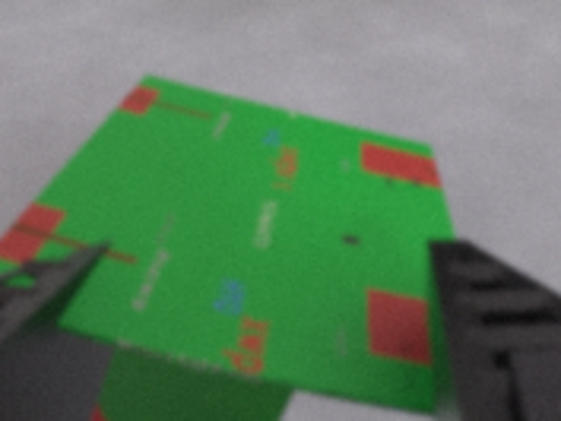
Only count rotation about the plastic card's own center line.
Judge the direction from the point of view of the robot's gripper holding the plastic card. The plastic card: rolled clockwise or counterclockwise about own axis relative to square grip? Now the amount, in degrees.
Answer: 16° clockwise

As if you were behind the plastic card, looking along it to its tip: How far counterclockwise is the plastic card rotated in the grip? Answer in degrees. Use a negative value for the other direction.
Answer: -16
